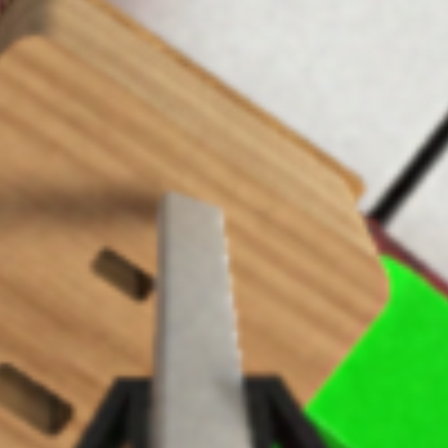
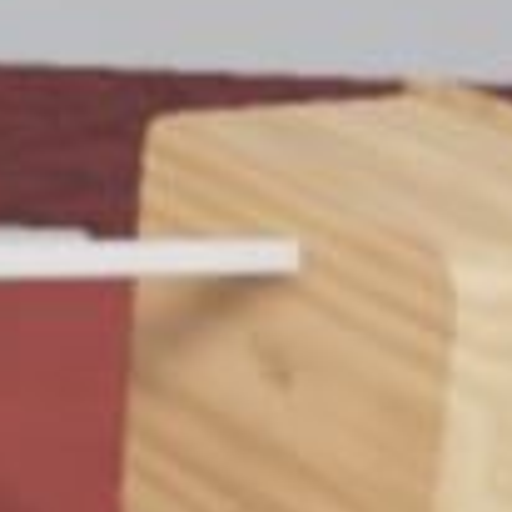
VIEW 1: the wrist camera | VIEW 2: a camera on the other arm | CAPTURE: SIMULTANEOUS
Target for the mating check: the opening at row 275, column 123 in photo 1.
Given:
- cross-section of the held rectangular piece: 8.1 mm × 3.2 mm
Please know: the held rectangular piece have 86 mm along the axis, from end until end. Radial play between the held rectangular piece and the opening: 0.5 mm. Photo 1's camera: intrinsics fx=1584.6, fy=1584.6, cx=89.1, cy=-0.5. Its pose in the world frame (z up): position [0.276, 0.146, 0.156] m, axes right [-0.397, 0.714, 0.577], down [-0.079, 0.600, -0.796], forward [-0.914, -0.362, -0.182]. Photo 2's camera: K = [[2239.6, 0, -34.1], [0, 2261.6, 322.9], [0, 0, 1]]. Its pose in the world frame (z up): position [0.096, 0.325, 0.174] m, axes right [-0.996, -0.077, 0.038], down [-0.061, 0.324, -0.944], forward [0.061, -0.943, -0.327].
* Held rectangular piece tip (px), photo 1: x=190, y=210
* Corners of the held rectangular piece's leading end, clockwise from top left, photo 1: x=164, y=188, x=223, y=208, x=215, y=231, x=156, y=211
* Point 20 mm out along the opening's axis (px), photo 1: x=125, y=339
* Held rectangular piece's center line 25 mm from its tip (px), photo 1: x=192, y=265
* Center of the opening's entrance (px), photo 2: x=269, y=365
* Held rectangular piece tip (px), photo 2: x=279, y=256
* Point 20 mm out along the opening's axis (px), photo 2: x=105, y=385
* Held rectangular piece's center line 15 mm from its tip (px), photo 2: x=150, y=258
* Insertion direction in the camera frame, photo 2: [0.91, -0.10, 0.40]
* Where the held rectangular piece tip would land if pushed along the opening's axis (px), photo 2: x=287, y=255
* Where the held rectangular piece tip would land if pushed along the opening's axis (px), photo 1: x=189, y=207

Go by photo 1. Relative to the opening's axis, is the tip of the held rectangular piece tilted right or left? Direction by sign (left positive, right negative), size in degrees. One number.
-2

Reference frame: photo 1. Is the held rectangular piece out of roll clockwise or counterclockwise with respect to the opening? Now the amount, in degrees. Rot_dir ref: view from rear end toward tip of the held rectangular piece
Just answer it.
17 degrees counterclockwise

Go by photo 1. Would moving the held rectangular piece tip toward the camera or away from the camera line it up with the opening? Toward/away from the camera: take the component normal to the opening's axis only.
Away

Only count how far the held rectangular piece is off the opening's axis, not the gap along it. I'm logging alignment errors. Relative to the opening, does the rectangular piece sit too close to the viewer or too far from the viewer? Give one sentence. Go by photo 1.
It sits too close to the viewer.

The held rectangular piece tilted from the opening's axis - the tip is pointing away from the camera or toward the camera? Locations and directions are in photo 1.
Away

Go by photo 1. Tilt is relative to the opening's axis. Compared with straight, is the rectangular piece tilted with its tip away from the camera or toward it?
It's tilted with its tip away from the camera.

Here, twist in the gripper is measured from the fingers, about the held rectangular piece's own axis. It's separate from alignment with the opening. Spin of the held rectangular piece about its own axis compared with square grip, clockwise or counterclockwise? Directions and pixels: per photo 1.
Clockwise

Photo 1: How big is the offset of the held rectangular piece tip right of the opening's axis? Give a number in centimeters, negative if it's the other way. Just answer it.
0.96

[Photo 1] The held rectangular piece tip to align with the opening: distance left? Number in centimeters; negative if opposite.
0.96

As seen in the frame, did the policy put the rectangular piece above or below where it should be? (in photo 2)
Above

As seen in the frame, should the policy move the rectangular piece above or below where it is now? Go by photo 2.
Below

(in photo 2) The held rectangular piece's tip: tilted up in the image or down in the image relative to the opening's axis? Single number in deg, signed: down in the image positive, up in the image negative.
5
